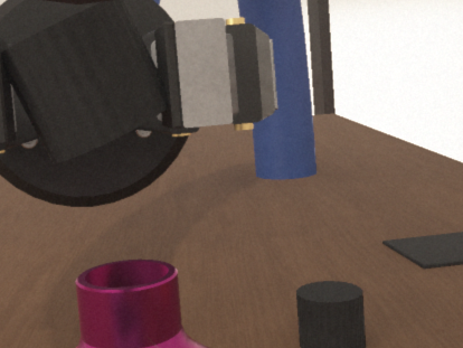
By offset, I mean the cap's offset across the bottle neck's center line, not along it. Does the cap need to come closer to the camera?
Yes.

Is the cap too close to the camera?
No.

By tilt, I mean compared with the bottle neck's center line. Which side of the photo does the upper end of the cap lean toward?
The left.

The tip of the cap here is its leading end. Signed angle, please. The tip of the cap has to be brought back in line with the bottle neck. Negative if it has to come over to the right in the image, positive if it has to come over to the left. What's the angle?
22°

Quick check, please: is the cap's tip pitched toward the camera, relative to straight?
No
